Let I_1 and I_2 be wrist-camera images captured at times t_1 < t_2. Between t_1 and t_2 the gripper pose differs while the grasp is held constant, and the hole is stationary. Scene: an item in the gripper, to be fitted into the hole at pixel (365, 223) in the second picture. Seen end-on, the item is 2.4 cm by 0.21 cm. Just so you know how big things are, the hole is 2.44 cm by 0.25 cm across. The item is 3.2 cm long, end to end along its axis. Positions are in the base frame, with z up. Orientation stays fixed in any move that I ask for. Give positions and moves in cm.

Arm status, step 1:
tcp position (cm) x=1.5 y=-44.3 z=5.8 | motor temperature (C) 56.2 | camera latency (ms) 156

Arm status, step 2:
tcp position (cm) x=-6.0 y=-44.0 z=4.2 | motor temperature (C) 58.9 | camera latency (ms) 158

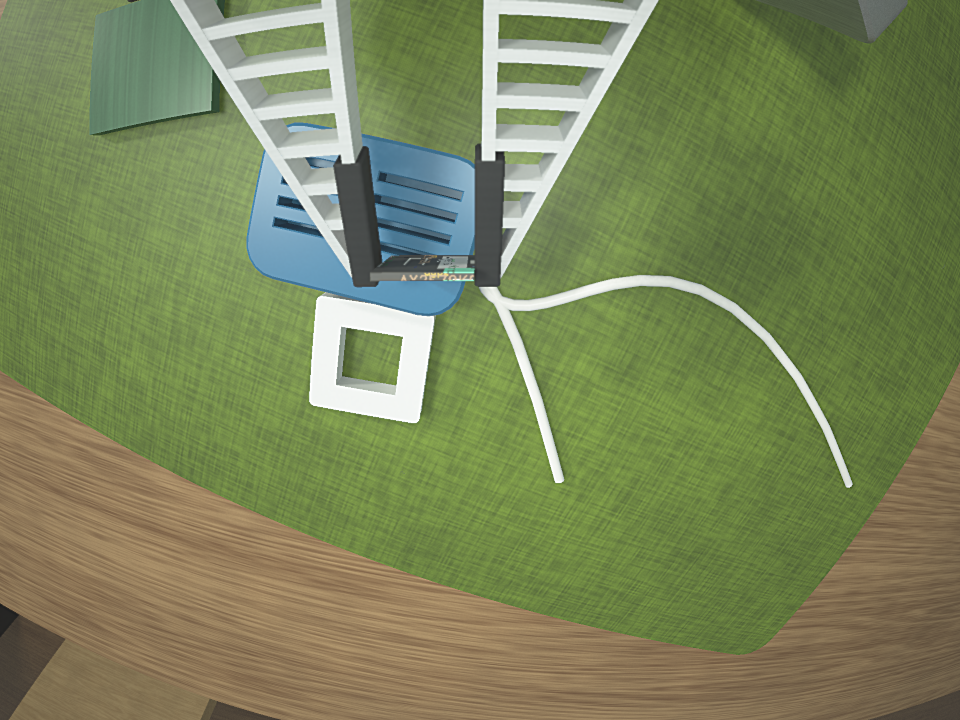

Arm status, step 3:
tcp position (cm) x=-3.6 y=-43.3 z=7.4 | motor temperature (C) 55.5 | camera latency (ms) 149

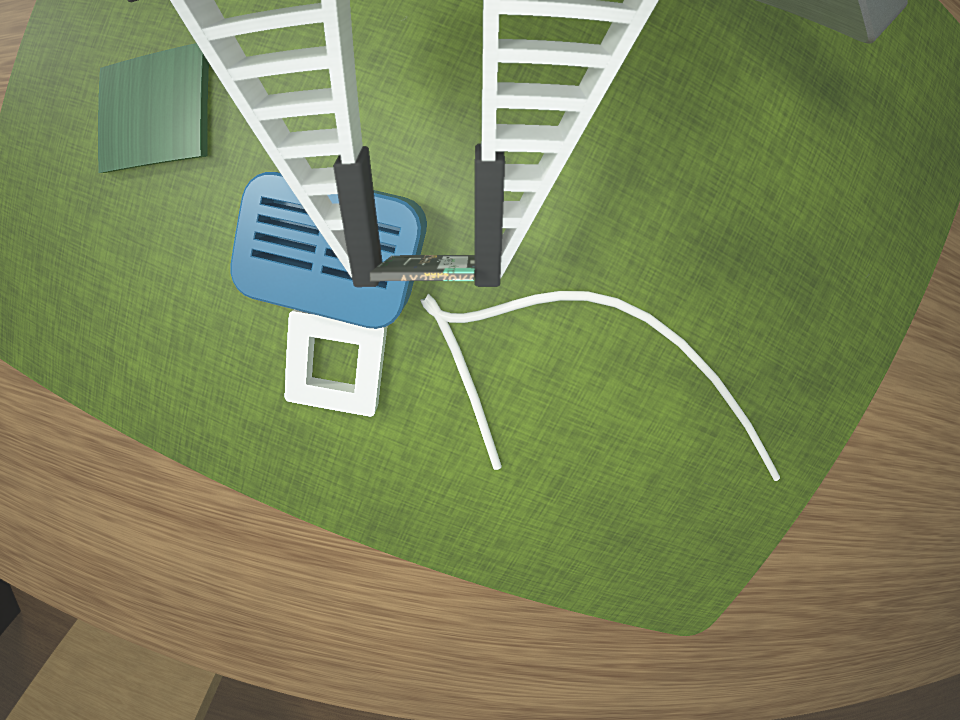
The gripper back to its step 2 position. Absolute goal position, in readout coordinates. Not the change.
x=-6.0 y=-44.0 z=4.2
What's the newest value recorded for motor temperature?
55.5 C
